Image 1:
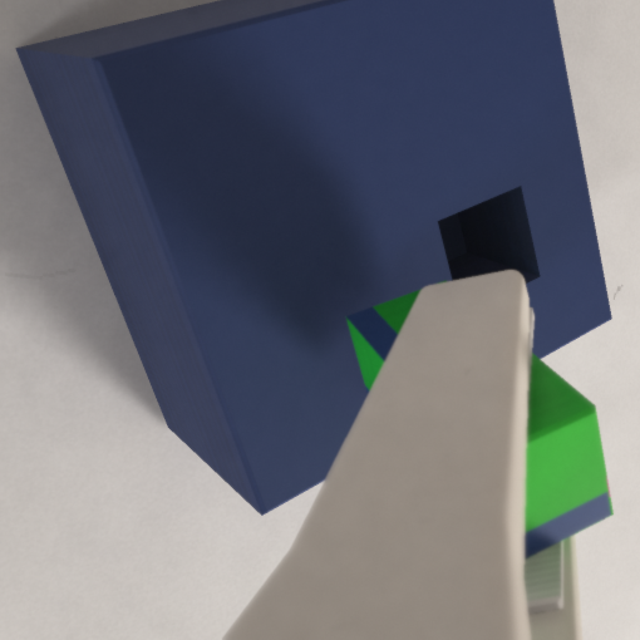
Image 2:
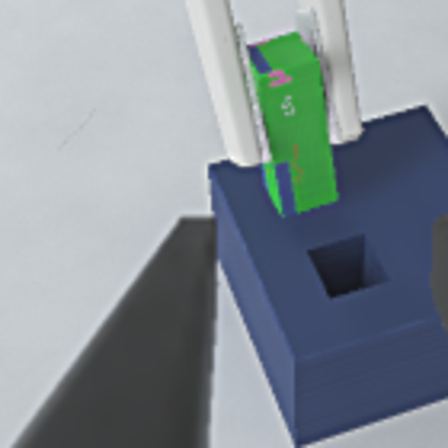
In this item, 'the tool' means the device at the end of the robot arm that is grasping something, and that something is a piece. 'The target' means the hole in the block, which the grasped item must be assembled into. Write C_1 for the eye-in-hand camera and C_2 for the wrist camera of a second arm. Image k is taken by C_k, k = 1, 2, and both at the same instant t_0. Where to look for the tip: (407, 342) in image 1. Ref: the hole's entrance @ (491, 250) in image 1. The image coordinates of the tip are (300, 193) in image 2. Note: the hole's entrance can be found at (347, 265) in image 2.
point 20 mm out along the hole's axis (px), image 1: (565, 273)
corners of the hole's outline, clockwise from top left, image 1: (437, 221), (521, 185), (540, 276), (461, 316)
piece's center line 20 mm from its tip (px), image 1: (457, 396)
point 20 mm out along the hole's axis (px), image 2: (349, 218)
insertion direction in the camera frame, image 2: [0.04, 0.70, 0.71]
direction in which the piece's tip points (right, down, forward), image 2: [0.14, 0.80, 0.58]
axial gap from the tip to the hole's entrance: 7 mm
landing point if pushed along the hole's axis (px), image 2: (300, 210)
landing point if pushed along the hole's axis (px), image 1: (384, 331)
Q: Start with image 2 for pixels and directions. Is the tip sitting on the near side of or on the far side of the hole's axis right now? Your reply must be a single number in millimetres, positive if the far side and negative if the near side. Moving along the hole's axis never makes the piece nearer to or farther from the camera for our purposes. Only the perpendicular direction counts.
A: 19
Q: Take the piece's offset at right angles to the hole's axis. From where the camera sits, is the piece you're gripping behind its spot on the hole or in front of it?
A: Behind
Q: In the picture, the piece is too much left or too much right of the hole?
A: Too much left
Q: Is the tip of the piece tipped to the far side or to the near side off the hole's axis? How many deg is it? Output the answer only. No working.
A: 10 deg to the near side
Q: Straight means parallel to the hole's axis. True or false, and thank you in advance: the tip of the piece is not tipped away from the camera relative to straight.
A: True
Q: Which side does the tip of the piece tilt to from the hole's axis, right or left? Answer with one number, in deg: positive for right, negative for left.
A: 7
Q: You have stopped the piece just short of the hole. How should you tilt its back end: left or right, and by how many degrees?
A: Right, 7°
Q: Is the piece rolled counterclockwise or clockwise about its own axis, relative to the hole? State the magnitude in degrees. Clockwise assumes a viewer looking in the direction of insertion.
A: 0 deg
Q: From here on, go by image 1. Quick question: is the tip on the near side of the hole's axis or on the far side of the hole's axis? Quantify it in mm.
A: 14 mm to the near side
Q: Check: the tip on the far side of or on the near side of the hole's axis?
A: near side
